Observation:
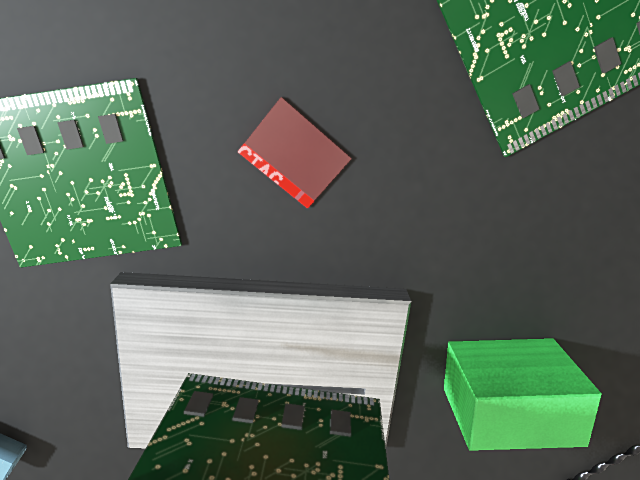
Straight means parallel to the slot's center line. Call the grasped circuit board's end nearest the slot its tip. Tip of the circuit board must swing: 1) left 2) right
1

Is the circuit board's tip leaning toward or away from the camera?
It's leaning away from the camera.

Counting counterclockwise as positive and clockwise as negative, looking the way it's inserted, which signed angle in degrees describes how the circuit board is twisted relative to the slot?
-2°

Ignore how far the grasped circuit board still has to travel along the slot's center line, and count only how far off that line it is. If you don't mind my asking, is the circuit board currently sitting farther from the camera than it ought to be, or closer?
closer

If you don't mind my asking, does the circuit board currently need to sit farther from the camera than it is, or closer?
farther
